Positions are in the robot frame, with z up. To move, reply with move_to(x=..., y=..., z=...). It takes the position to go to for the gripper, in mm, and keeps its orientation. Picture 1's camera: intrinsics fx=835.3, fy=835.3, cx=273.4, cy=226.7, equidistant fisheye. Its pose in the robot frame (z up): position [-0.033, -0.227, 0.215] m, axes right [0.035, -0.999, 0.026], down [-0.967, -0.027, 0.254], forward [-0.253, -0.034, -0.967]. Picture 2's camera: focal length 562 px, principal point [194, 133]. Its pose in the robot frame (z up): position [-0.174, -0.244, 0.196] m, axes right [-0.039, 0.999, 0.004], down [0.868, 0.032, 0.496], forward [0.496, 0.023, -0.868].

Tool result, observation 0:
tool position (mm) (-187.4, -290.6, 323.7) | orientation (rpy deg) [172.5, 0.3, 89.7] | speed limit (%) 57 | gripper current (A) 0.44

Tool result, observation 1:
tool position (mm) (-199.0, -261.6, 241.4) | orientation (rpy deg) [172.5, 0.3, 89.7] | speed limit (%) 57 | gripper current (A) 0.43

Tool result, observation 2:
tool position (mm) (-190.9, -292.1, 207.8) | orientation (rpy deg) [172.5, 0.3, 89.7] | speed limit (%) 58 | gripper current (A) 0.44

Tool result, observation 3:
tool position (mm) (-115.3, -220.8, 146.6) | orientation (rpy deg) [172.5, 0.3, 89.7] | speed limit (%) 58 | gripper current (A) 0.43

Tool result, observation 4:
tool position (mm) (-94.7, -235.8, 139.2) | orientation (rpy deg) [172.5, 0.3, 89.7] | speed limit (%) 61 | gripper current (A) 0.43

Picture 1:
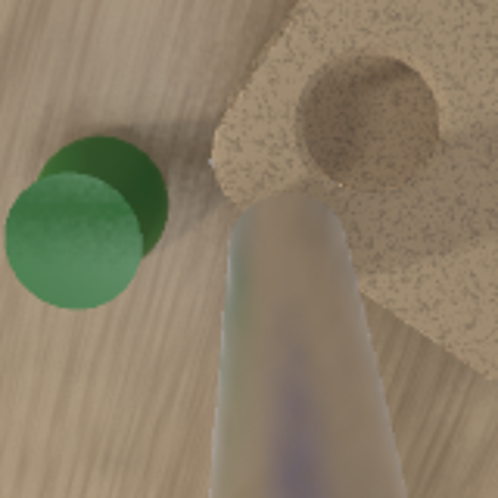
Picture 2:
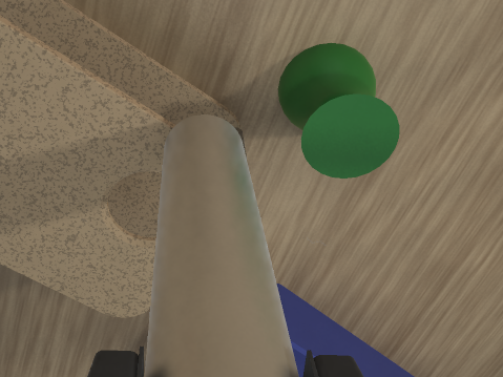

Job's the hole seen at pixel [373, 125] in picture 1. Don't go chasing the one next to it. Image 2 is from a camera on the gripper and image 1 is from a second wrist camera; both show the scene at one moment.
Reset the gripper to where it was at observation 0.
move_to(x=-187.4, y=-290.6, z=323.7)
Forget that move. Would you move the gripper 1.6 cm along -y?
move_to(x=-94.7, y=-251.8, z=139.2)
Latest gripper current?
0.43 A
